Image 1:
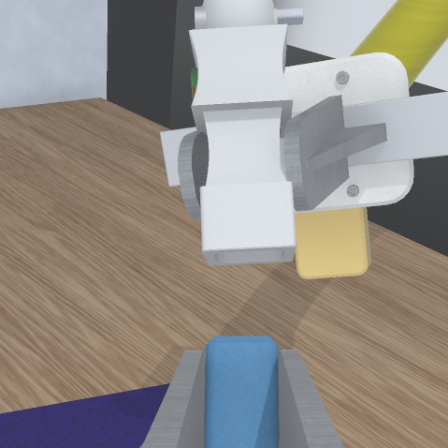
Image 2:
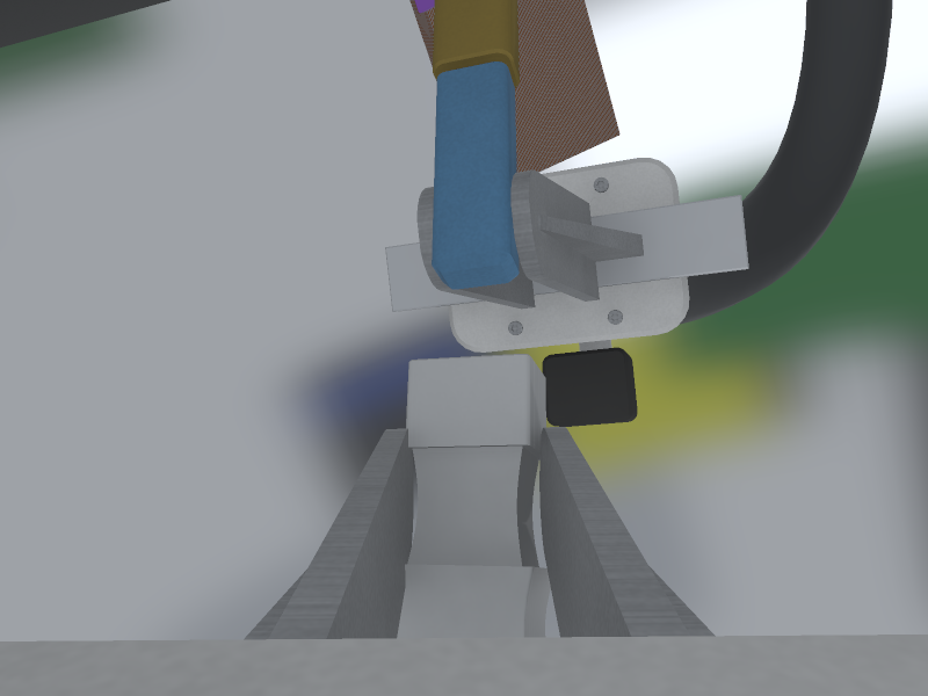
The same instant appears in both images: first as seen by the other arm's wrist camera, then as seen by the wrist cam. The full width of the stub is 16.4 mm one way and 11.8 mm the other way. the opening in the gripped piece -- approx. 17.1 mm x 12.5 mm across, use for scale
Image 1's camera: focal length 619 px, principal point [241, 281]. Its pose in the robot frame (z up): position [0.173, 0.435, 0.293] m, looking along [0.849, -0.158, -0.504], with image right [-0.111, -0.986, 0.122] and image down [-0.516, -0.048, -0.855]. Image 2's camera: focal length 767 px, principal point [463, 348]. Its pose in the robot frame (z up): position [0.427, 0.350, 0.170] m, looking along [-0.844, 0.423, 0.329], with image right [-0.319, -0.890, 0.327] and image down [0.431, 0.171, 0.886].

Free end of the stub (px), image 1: [242, 339]
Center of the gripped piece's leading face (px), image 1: [249, 256]
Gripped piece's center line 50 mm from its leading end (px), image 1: [240, 71]
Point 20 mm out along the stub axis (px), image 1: [242, 257]
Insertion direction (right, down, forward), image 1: [0.00, 0.96, -0.27]
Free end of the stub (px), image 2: [475, 277]
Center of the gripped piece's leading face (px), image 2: [479, 369]
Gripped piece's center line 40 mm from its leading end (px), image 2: [475, 593]
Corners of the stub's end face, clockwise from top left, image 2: [440, 272], [501, 264], [510, 282], [452, 290]
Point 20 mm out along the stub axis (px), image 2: [475, 369]
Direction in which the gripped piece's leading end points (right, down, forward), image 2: [0.02, -0.96, 0.29]
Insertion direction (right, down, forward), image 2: [0.01, -0.92, 0.39]
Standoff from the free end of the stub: 21.3 mm
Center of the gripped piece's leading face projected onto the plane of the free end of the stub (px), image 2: [479, 268]
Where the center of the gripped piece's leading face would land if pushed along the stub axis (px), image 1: [249, 341]
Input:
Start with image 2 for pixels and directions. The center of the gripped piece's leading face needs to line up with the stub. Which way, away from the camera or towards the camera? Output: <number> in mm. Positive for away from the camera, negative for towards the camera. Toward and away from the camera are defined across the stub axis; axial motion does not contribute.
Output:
+3.8
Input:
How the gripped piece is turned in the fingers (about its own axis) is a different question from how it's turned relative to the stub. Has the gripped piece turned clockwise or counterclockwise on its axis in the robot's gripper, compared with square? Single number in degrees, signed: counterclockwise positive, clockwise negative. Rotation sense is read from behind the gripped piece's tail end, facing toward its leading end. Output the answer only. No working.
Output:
+14.7
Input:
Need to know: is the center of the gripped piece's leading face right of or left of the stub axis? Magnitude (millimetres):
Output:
Right, 0.7 mm
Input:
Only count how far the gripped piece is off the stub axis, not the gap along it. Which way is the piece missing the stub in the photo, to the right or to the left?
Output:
It's missing it to the right.
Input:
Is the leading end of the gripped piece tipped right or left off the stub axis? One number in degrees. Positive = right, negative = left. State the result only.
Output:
+1.0
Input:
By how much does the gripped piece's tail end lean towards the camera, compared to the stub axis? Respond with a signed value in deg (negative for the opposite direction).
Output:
-6.1
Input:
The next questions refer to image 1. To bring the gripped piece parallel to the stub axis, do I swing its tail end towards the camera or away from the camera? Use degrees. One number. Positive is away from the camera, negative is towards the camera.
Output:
+5.6
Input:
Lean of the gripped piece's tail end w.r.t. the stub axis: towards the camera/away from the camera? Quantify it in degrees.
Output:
Towards, 5.6°
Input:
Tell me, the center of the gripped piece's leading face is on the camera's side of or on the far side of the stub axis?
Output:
Far side
